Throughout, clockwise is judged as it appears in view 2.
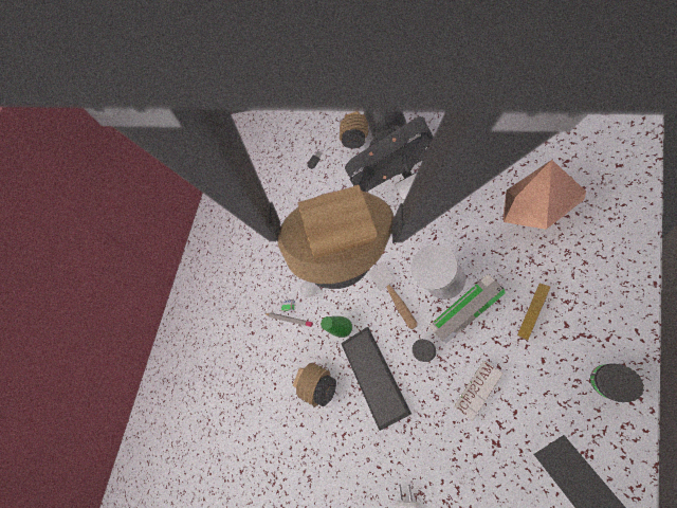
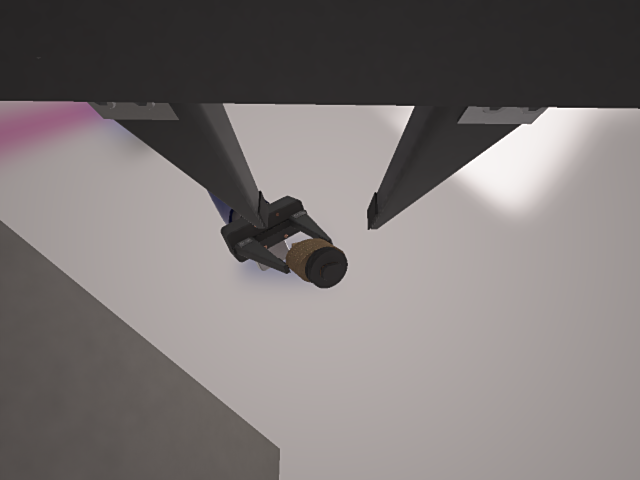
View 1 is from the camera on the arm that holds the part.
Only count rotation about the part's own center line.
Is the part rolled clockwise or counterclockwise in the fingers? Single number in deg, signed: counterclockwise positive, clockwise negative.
-18
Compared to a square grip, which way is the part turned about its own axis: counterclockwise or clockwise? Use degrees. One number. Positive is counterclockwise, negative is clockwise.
-18
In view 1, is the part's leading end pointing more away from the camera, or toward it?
away
